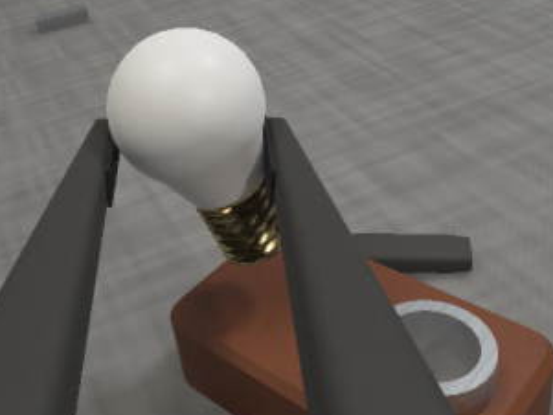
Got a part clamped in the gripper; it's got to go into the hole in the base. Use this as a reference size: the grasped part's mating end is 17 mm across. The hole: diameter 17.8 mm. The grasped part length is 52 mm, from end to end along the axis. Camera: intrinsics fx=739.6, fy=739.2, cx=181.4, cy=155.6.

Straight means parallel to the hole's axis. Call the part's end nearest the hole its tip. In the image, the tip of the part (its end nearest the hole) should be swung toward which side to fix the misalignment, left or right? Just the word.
left
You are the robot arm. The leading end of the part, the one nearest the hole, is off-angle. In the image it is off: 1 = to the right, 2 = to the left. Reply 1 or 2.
1
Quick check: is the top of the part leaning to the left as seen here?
Yes.
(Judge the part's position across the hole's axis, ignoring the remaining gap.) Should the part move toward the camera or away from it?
toward
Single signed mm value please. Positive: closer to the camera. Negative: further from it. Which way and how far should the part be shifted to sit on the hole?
25
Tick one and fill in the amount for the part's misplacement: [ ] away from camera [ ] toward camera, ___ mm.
Away from camera, 25 mm
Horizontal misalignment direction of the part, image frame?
left
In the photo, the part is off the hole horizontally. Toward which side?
The left side
